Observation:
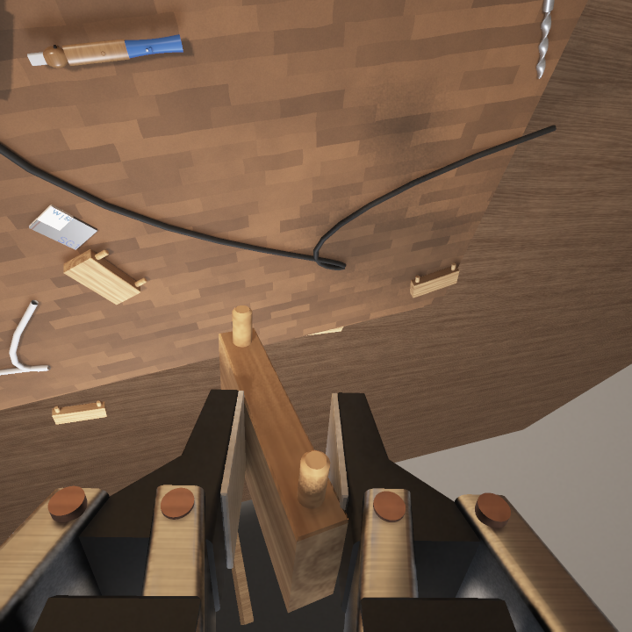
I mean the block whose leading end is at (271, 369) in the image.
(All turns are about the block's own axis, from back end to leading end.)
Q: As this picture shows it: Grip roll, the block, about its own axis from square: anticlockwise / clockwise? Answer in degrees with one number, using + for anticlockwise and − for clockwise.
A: 21.4
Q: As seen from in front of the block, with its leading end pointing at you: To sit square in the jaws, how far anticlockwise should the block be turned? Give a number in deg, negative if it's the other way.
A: -21.4
